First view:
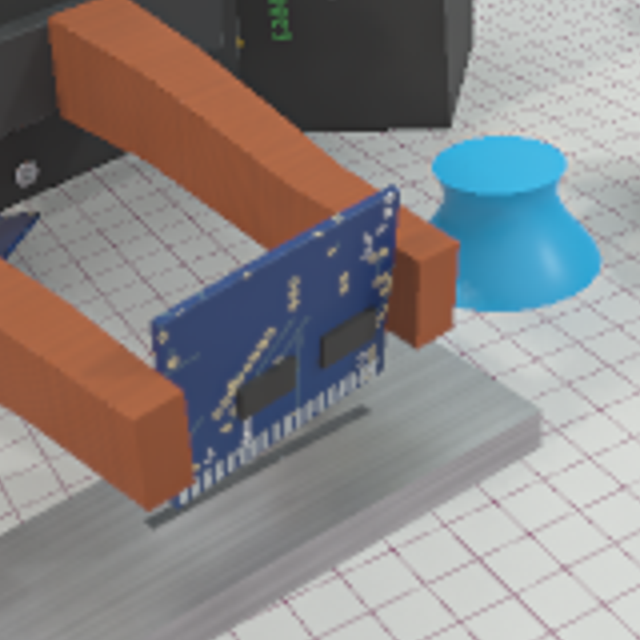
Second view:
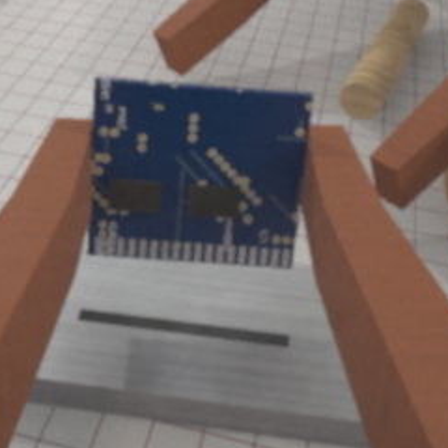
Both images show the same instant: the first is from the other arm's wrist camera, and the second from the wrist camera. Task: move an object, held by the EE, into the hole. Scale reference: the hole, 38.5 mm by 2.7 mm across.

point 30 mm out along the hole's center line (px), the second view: (188, 200)
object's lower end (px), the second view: (189, 260)
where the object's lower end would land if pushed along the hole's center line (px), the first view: (289, 487)
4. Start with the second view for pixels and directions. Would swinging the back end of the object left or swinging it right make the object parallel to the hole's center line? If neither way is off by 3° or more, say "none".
none
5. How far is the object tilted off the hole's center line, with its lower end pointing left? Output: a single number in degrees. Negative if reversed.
2
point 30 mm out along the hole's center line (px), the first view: (228, 287)
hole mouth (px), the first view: (261, 463)
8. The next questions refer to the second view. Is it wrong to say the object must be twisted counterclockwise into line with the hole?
Yes
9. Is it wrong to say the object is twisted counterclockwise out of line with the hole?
No
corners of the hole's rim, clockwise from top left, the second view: (80, 308), (289, 335), (289, 347), (76, 320)
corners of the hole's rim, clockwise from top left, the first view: (143, 520), (361, 403), (372, 411), (152, 530)
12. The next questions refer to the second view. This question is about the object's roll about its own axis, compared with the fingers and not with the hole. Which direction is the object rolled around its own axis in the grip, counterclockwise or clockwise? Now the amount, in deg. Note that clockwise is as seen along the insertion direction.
counterclockwise, 1°
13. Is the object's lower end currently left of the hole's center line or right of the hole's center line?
right
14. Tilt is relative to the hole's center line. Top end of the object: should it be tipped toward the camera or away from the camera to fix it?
toward
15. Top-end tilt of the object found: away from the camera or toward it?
The top end is tilted 14° away from the camera.
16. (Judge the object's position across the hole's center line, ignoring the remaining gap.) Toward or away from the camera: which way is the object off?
Away from the camera
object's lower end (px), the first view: (280, 434)
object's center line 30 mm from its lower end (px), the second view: (202, 105)
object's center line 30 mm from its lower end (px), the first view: (281, 271)
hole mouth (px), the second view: (182, 327)
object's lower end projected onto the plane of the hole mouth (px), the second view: (188, 296)
